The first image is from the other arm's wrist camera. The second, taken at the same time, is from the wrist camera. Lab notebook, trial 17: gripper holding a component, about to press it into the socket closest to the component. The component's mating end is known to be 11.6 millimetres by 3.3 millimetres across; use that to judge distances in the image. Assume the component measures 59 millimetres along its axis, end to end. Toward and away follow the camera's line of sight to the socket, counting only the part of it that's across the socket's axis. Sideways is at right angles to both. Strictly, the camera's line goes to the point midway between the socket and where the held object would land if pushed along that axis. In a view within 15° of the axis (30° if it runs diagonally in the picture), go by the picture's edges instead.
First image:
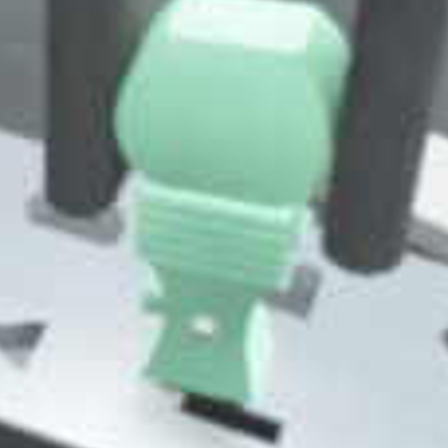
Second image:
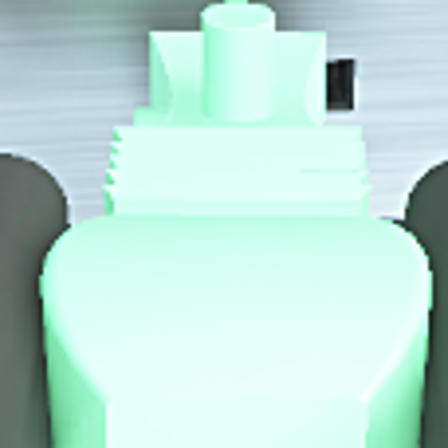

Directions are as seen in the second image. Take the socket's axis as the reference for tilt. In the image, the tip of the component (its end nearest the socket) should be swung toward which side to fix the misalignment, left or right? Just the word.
left
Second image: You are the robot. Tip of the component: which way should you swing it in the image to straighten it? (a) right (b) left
b
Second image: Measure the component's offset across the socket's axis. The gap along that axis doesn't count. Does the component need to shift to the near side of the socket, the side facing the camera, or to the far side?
far
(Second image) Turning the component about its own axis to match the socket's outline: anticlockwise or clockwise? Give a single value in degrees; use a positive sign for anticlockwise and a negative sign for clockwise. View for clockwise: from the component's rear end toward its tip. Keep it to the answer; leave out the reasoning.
0
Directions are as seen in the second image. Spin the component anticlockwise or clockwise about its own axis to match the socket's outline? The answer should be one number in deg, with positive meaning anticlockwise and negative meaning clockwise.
0
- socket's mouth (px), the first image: x=231, y=417
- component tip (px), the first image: x=204, y=388
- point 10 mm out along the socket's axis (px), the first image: x=248, y=364
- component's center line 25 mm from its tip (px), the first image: x=218, y=249
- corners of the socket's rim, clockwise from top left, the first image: x=189, y=391, x=280, y=423, x=274, y=443, x=182, y=410
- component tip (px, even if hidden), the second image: x=238, y=73
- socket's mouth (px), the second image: x=283, y=88
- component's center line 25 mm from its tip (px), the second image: x=237, y=200
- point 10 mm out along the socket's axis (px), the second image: x=301, y=130
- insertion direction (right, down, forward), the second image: [-0.18, -0.43, 0.88]
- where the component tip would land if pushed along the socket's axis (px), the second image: x=236, y=68
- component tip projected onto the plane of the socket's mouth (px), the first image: x=202, y=395
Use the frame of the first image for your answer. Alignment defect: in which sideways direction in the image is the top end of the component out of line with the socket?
Left
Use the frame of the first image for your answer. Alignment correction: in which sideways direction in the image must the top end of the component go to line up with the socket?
Right
